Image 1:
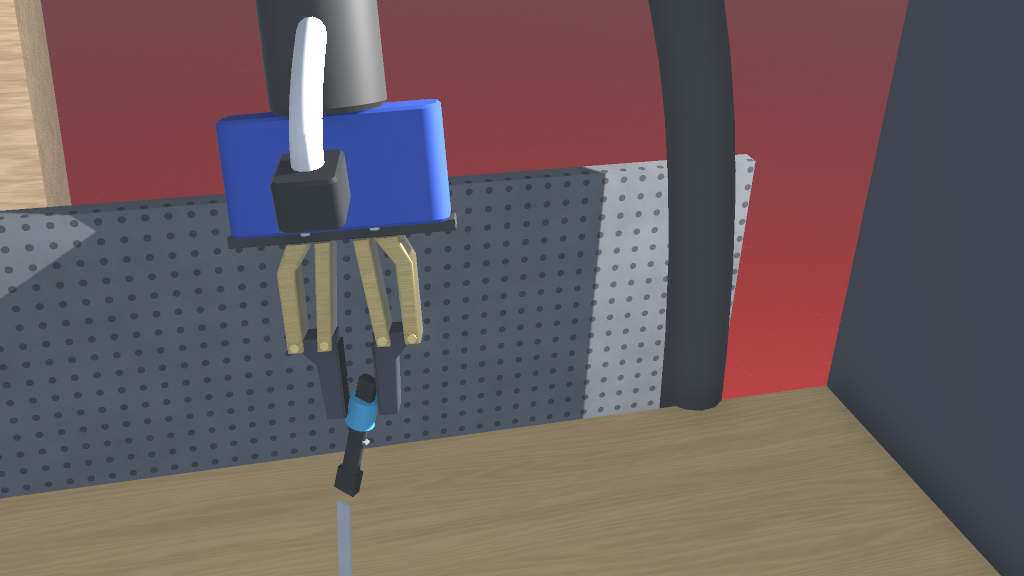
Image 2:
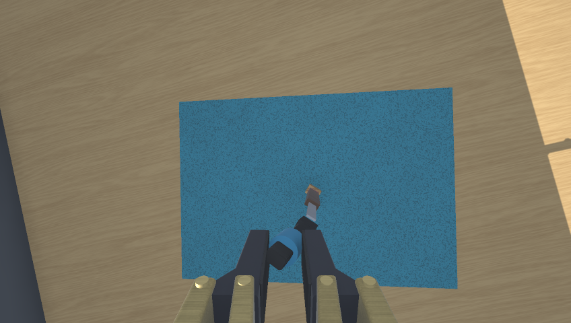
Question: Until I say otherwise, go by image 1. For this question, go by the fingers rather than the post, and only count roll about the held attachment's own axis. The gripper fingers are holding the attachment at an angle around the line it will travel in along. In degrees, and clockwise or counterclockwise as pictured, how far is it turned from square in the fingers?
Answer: 31 degrees, clockwise
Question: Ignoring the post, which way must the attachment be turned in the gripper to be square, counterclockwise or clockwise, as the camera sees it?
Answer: It must be turned counterclockwise in the gripper.
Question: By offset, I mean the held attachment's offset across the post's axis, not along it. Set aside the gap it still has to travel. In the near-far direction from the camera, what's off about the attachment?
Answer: It's too far from the camera.
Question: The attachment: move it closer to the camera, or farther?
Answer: Closer
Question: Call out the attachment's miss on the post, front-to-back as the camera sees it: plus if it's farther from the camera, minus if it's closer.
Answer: +2.6 mm
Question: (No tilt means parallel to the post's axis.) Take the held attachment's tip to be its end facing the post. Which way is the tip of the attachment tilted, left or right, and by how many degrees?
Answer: Left, 10 degrees
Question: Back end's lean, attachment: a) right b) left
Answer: a
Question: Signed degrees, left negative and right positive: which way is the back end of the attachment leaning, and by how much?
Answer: +10°
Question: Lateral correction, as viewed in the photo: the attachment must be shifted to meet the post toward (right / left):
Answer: Left
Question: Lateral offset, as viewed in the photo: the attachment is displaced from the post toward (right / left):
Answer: Right
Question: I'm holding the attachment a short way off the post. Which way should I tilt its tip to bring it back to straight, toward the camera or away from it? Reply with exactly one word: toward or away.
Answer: toward
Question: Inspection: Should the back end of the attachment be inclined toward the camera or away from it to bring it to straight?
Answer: The back end should be inclined 2° away from the camera.
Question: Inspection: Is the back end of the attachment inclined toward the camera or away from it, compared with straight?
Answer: The back end is inclined 2° toward the camera.
